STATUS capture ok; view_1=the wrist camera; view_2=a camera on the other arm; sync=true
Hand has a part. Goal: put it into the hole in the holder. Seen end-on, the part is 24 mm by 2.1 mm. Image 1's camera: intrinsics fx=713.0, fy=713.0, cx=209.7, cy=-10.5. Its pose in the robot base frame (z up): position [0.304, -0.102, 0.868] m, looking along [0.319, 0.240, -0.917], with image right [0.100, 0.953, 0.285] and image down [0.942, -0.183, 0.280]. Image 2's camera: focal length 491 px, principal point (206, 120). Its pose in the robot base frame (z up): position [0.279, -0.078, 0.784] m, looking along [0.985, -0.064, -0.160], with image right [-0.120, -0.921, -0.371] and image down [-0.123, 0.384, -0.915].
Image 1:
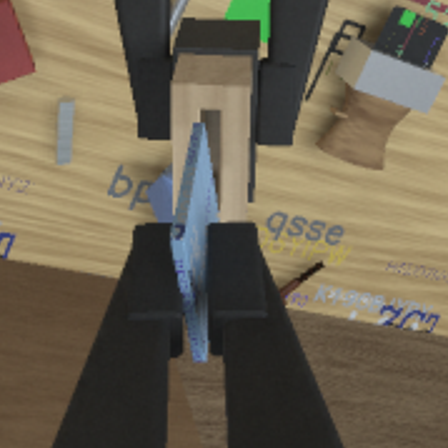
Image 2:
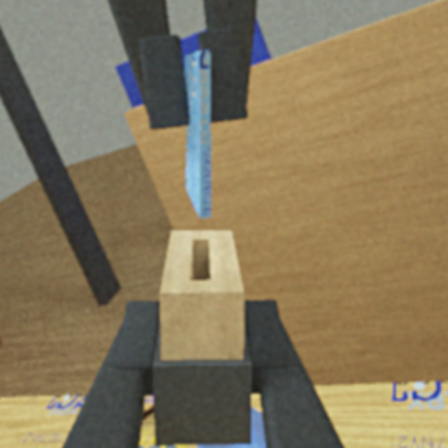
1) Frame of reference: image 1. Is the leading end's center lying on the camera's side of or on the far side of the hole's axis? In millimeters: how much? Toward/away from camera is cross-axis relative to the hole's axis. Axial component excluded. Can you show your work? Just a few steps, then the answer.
Image 1: leading end at (207, 175), hole at (209, 163)
Image 2: leading end at (197, 202), hole at (201, 256)
Let g be the gap along the axis, d the offset away from image 1's camera, and s the offset to the right in image 1
s ≈ -0.1 mm
In image 1 it looks 2.4 mm out along the axis: 0.58 g + 0.82 d = 2.4
In image 2 it looks 11.3 mm out along the axis: 0.94 g + 0.35 d + 0.04 s = 11.3
Solving: g = 14.8 mm, d = -7.6 mm
=> camera's side, 7.6 mm
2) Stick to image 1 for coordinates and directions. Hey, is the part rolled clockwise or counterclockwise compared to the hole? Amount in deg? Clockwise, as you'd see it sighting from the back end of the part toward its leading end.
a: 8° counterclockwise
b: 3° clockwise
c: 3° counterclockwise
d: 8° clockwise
a
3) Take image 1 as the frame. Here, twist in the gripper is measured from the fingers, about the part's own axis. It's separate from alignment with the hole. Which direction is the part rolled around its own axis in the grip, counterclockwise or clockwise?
counterclockwise
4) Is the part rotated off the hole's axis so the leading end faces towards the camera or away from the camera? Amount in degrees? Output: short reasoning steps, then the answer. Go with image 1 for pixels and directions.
If it were straight, the part would be seen about 36° from end-on
It's seen about 36° from end-on
Its back end leans 36 - 36 = 0°
=> 0°
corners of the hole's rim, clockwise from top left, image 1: (200, 110), (220, 111), (218, 213), (200, 212)
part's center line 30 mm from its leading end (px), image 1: (189, 293)
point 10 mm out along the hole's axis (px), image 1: (205, 192)
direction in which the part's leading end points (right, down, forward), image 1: [0.09, -0.36, 0.93]
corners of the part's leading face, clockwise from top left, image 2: (186, 190), (195, 189), (211, 218), (200, 218)
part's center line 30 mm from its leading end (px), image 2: (196, 63)
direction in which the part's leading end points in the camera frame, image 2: [0.00, 1.00, 0.09]
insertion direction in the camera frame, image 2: [0.00, 1.00, 0.09]
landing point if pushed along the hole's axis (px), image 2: (197, 269)
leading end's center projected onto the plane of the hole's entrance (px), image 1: (214, 133)
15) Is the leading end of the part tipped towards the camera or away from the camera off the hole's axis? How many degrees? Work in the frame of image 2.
0°
